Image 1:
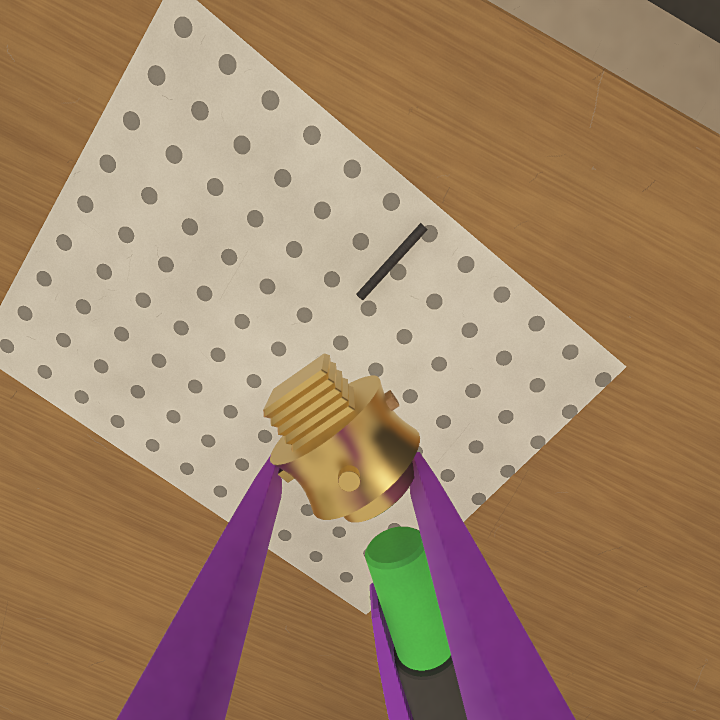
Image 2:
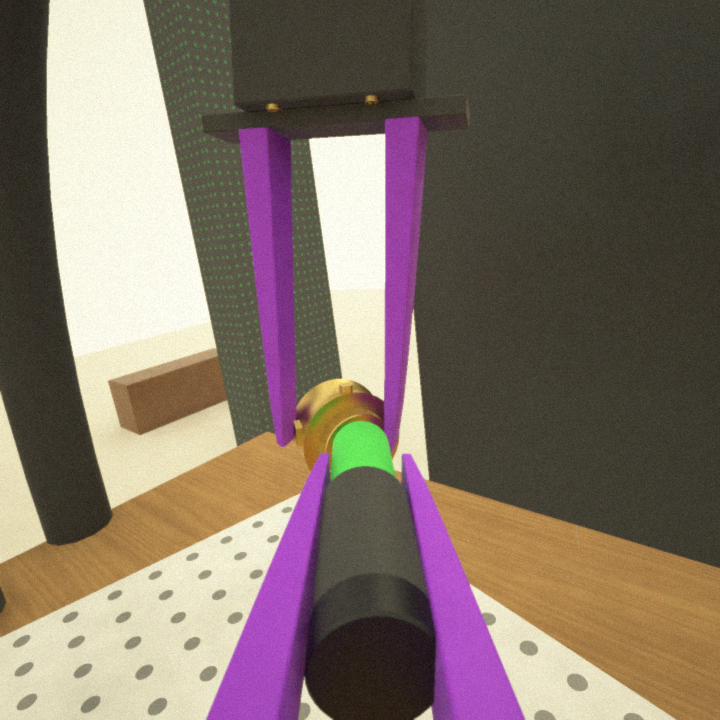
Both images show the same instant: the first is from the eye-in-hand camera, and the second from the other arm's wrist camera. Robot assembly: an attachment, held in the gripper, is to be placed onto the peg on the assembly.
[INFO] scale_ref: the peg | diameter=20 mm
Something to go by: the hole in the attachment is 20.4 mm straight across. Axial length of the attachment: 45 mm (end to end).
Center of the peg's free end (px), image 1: (394, 543)
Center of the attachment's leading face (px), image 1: (379, 488)
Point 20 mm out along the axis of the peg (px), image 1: (376, 488)
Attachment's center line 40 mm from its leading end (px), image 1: (304, 391)
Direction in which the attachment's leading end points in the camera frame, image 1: [0.57, 0.79, 0.22]
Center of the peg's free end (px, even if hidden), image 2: (360, 446)
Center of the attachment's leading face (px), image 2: (360, 449)
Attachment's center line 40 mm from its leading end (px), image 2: (330, 416)
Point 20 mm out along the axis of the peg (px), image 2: (359, 426)
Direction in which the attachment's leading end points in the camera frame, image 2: [0.36, 0.21, -0.91]
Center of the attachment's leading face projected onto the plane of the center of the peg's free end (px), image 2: (361, 466)
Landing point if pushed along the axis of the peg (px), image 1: (392, 529)
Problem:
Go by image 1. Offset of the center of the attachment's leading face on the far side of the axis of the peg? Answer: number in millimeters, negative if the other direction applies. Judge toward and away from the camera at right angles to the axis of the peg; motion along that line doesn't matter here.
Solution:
8
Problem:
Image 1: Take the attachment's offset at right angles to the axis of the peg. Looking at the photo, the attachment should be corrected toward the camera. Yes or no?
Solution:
Yes
